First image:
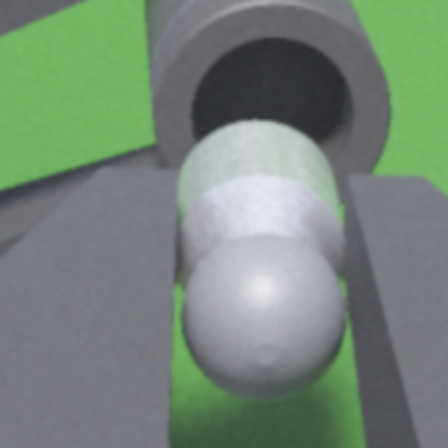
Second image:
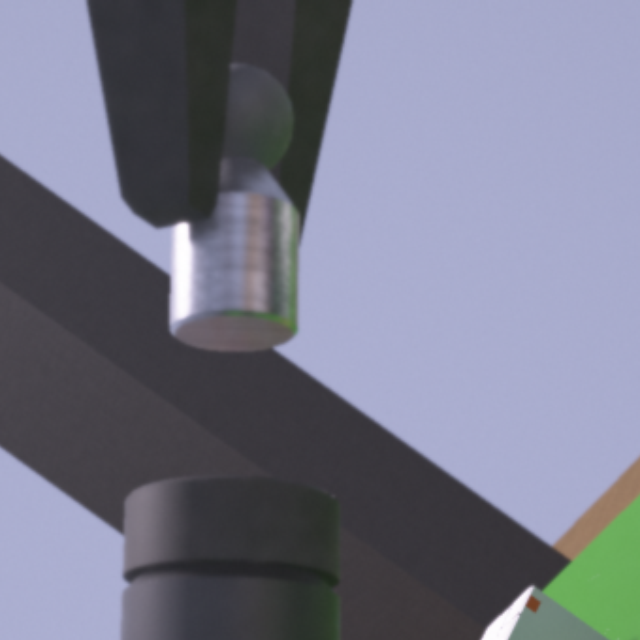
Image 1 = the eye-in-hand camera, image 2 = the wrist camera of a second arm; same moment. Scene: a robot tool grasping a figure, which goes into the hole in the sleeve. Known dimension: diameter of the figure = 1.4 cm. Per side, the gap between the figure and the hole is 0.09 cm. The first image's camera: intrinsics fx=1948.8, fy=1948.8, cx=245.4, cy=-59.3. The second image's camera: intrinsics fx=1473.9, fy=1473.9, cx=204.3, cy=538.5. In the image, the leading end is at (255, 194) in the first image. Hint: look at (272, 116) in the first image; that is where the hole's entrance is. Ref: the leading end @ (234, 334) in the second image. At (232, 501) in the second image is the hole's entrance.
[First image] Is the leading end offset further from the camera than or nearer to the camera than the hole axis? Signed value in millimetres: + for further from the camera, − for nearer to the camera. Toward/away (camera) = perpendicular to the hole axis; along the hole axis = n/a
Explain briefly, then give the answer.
The first image: leading end at (255, 194), hole at (272, 116)
The second image: leading end at (234, 334), hole at (232, 501)
Let g be the gap along the axis, d the offset away from the first image's camera, and s the offset to the right in the first image
s ≈ -3.2 mm
In the first image it looks 6.3 mm out along the axis: 0.33 g + 0.94 d + 0.02 s = 6.3
In the second image it looks 18.2 mm out along the axis: 0.97 g + 0.05 d - 0.23 s = 18.2
Solving: g = 18.0 mm, d = 0.5 mm
Answer: 0.5
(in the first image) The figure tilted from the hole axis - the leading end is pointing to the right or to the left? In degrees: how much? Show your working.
Leading end at (255, 194)
30 mm back along its center line: (266, 349)
If it were straight, that would be at (287, 342)
The difference has a component of 22.2 px to the left
At about 13.82 px/mm, that's 22.2 / 13.82 = 1.6 mm
Its tail end leans asin(1.6 / 30) = 3° that way, so its leading end points to the right
Answer: right, 3°
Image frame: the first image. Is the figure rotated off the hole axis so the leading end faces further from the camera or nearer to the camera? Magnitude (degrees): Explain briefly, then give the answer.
Leading end at (255, 194)
30 mm back along its center line: (266, 349)
If it were straight, that would be at (287, 342)
The difference has a component of 1.8 px further from the camera
At about 12.72 px/mm, that's 1.8 / 12.72 = 0.1 mm
Its tail end leans asin(0.1 / 30) = 0° that way
Answer: 0°
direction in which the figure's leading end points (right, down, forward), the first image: [-0.02, -0.25, 0.97]
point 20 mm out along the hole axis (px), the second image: (236, 327)
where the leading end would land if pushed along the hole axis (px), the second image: (230, 494)
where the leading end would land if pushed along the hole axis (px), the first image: (241, 128)
